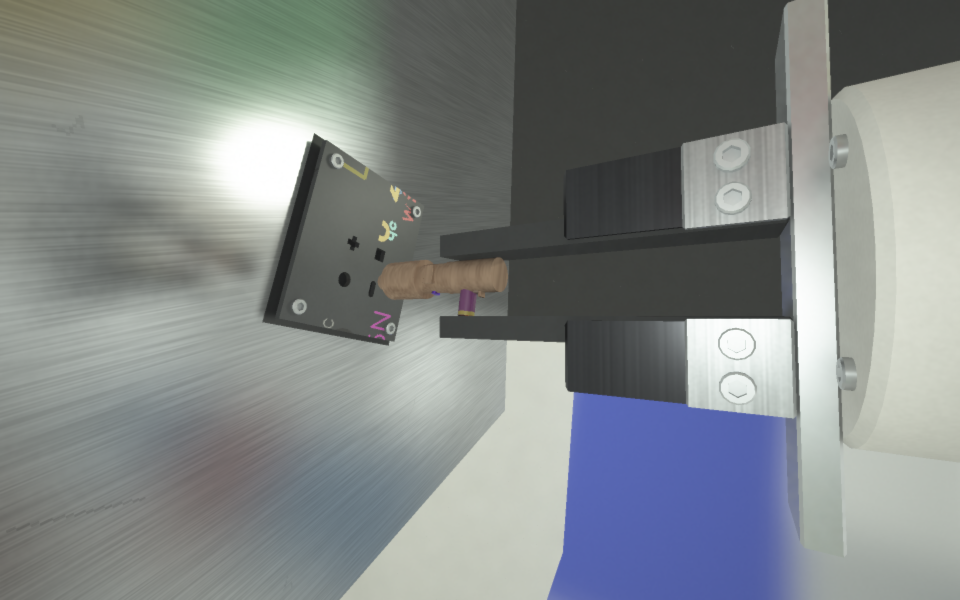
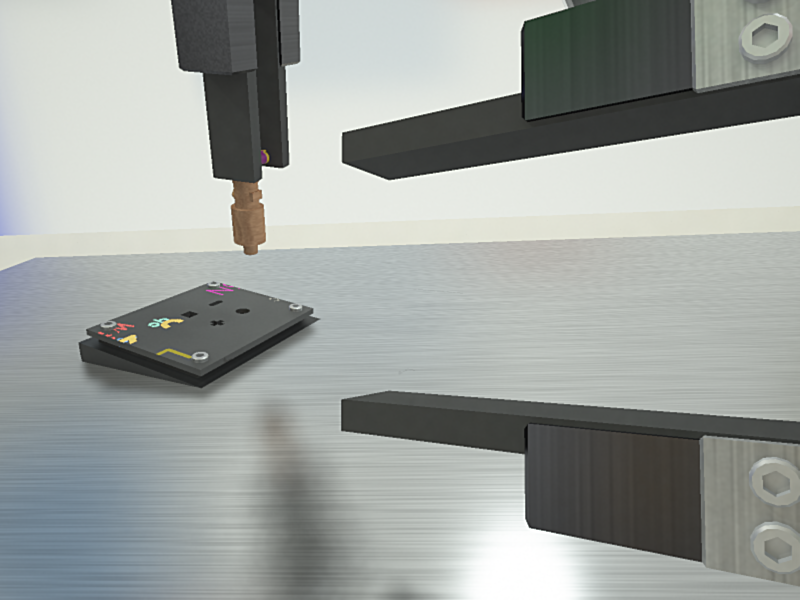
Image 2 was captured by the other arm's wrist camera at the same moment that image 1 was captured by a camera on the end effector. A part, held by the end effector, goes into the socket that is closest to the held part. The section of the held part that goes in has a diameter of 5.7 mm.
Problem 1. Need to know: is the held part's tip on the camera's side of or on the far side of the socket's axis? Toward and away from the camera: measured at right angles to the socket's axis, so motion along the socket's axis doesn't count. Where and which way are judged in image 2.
camera's side

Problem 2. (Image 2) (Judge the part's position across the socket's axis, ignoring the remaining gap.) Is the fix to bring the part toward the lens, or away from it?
Away from the lens, 2.4 mm.

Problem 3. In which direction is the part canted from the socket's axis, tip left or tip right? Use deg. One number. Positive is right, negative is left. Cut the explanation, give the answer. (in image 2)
3

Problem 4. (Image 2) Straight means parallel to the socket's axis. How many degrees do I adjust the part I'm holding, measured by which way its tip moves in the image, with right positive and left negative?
-3°

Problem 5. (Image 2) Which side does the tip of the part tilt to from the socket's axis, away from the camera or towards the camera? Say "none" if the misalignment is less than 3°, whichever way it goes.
away

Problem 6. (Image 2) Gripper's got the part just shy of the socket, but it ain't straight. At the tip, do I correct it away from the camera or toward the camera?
Toward
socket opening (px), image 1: [344, 279]
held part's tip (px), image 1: [383, 282]
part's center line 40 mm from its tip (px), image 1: [480, 275]
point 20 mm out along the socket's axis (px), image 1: [380, 282]
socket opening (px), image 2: [242, 311]
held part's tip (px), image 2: [250, 252]
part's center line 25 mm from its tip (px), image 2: [246, 192]
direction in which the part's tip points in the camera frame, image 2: [-0.04, 0.89, 0.45]
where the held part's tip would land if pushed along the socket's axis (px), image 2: [252, 312]
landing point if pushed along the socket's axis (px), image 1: [334, 278]

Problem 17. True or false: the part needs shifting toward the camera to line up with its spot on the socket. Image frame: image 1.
False

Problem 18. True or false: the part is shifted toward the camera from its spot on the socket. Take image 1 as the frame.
True

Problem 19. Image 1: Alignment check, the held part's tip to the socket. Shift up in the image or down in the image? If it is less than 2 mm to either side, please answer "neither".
neither

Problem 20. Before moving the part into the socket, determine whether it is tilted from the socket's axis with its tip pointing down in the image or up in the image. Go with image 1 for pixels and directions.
down

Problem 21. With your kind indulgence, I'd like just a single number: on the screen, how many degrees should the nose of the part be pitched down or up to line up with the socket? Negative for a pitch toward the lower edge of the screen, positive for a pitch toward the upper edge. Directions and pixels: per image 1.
+6°
